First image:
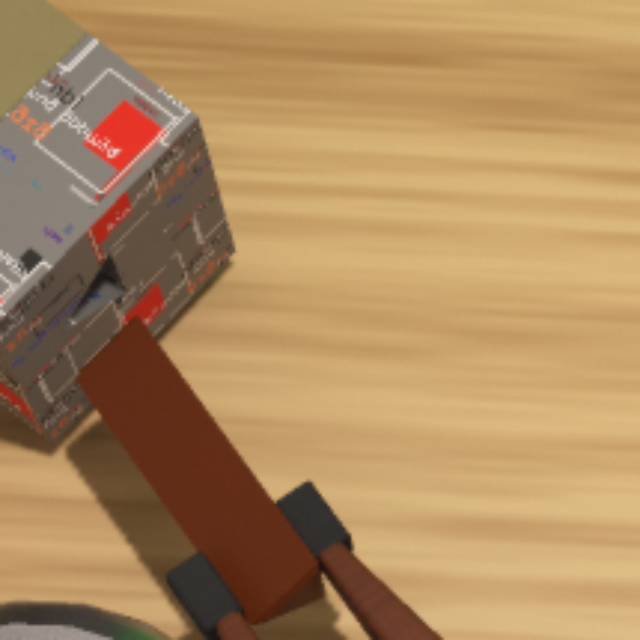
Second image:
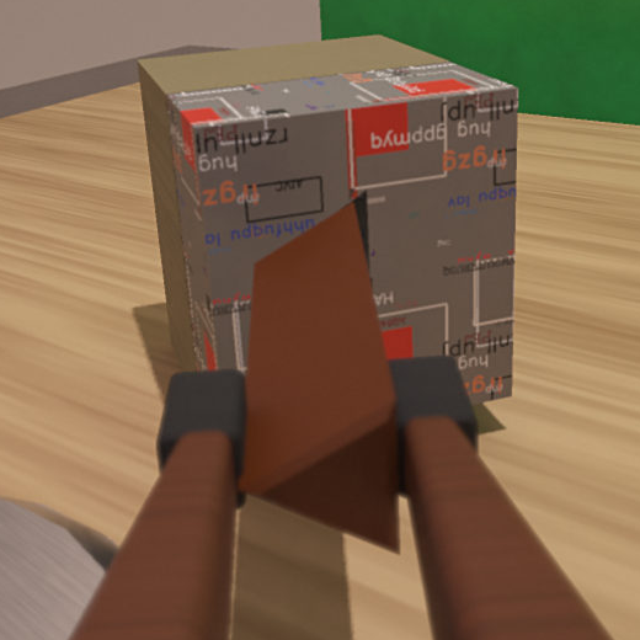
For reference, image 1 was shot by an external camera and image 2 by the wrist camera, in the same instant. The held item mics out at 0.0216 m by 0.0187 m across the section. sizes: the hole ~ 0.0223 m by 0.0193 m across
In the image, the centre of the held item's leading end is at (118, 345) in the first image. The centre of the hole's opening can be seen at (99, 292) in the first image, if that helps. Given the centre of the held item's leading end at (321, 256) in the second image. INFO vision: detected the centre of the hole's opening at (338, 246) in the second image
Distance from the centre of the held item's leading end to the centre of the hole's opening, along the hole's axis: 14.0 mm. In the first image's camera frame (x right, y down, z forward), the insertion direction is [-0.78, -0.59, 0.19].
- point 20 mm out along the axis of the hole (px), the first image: (164, 343)
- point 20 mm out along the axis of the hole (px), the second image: (372, 282)
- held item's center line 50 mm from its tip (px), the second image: (335, 389)
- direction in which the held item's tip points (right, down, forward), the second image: [-0.04, -0.37, 0.93]
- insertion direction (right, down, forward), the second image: [-0.30, -0.33, 0.90]
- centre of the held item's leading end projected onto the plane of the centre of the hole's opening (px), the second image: (300, 233)
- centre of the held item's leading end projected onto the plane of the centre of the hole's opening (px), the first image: (72, 309)

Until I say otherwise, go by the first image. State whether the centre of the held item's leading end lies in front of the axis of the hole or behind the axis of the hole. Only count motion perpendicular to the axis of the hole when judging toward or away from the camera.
in front

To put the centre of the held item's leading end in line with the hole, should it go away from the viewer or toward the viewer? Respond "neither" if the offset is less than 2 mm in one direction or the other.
away

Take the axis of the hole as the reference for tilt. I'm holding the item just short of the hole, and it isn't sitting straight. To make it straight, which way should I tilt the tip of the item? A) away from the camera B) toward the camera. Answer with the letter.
B

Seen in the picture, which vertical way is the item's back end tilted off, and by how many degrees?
Down, 14.9°

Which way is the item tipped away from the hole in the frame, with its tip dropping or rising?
rising
